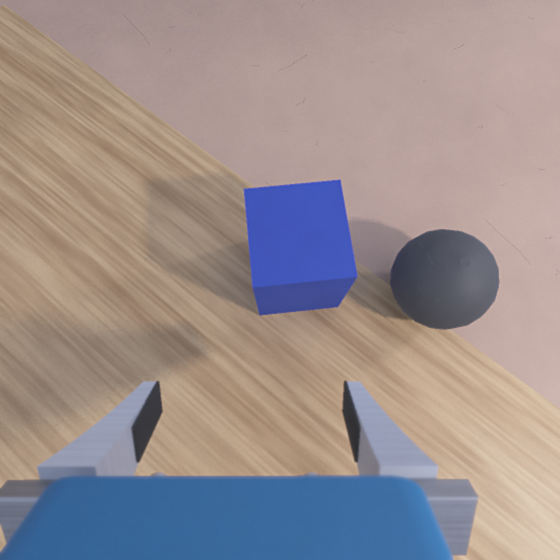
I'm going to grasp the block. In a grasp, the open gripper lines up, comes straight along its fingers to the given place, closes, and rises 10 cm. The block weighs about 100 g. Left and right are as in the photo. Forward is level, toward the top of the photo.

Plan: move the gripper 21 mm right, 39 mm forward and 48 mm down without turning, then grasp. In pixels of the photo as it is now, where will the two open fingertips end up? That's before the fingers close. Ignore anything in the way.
[236, 317] and [364, 317]

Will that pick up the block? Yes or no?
No

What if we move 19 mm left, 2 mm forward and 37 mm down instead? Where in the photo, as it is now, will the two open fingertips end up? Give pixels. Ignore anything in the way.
[144, 390] and [288, 390]

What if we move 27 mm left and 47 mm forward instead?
[104, 272] and [269, 272]
